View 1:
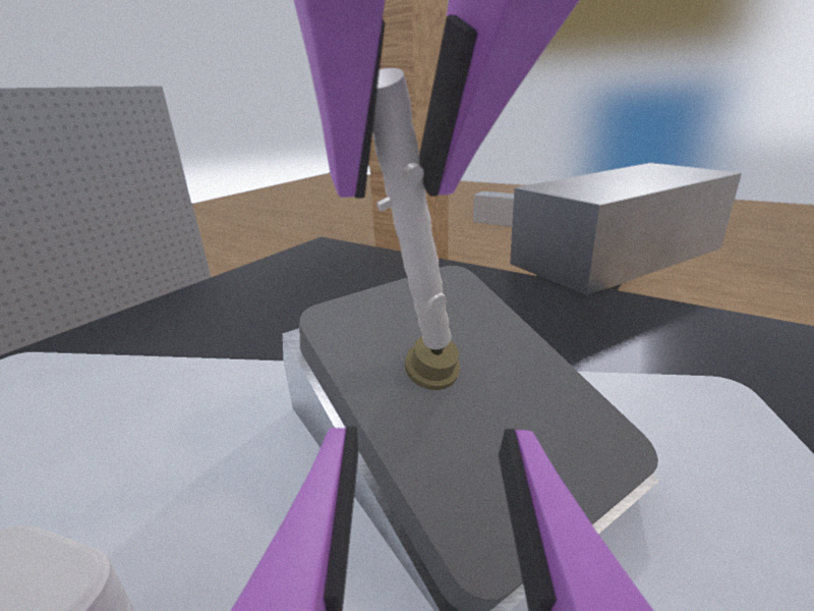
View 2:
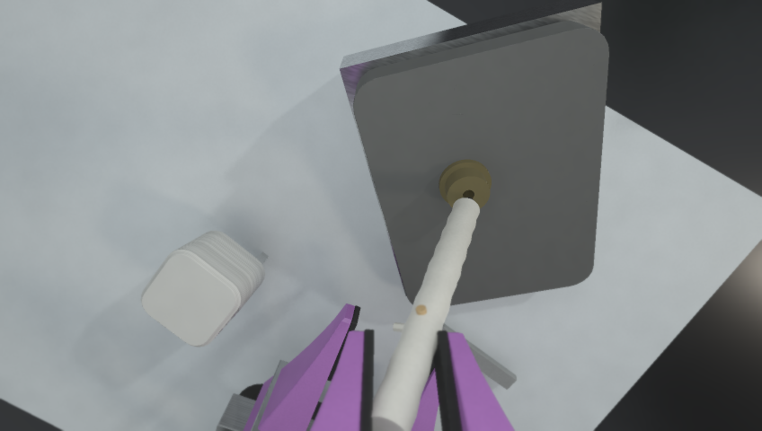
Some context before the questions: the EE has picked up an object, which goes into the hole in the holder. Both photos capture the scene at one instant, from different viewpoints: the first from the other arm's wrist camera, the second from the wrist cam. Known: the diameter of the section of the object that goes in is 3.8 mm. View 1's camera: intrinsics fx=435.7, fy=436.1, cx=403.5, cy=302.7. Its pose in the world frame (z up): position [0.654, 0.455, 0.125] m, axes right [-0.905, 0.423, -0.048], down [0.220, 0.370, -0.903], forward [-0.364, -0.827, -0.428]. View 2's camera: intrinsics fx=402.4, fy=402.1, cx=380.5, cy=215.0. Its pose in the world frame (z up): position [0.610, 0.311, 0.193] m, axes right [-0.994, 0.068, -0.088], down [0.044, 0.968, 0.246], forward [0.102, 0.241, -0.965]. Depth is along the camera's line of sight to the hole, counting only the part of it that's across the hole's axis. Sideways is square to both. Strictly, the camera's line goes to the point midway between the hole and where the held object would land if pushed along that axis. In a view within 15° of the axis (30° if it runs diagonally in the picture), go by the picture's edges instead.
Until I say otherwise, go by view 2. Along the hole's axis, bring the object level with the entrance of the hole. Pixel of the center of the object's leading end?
(467, 197)

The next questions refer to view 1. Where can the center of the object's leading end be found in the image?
(439, 347)

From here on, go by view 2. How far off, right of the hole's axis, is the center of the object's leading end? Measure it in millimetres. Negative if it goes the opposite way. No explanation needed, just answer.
-0.5

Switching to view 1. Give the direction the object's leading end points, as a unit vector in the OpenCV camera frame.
[0.18, 0.65, 0.74]

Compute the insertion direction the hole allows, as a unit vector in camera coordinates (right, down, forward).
[-0.15, 0.73, 0.67]

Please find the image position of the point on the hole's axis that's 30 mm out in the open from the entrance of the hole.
(457, 284)

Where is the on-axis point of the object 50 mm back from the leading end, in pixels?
(415, 234)

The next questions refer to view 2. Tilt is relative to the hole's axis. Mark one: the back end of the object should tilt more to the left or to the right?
right

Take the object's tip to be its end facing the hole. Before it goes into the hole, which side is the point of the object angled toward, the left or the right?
It's angled toward the right.

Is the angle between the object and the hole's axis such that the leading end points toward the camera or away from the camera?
away

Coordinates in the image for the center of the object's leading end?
(469, 201)

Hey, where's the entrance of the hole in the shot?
(468, 195)

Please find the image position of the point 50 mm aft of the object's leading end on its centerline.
(435, 294)

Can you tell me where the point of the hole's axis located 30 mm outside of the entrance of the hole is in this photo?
(485, 246)

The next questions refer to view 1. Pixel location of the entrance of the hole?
(436, 350)

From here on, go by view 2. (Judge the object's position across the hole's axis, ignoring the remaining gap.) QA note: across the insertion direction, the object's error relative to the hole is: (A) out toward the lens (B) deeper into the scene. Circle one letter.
B

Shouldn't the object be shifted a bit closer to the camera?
Yes

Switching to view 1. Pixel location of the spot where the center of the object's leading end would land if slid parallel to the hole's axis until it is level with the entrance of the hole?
(437, 352)
